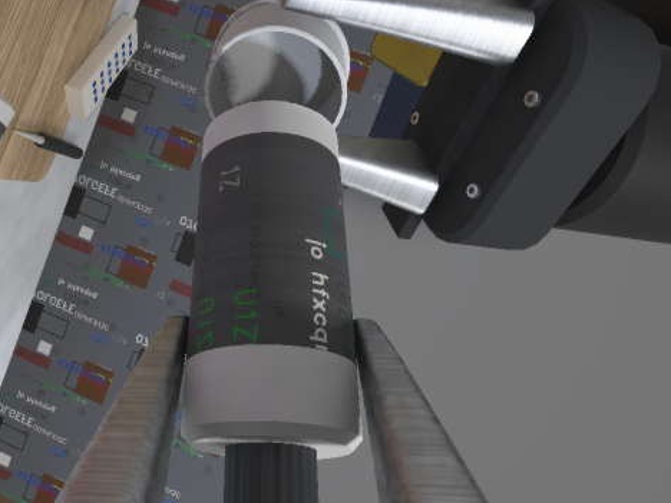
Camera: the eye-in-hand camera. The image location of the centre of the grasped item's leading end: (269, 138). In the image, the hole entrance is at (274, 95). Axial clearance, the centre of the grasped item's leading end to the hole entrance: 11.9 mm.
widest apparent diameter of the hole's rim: 133 px
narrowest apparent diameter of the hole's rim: 121 px
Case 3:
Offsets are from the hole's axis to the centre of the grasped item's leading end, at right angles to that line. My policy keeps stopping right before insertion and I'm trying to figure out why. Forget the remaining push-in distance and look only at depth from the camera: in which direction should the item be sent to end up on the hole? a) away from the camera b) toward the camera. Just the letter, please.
b
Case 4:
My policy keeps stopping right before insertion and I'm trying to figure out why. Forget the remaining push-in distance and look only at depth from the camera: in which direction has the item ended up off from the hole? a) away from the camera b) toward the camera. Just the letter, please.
a
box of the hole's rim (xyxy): [208, 31, 342, 152]
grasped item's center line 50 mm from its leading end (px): (270, 322)
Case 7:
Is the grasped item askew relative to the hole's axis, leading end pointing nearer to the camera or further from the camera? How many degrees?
nearer, 23 degrees
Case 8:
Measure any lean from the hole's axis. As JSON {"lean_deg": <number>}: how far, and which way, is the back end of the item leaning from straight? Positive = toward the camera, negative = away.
{"lean_deg": -23}
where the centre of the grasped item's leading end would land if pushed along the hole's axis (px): (273, 117)
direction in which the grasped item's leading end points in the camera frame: [0.04, -0.83, 0.56]
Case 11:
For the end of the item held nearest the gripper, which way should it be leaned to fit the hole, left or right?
left
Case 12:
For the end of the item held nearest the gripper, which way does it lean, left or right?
right
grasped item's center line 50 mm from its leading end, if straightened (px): (248, 263)
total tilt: 25 degrees
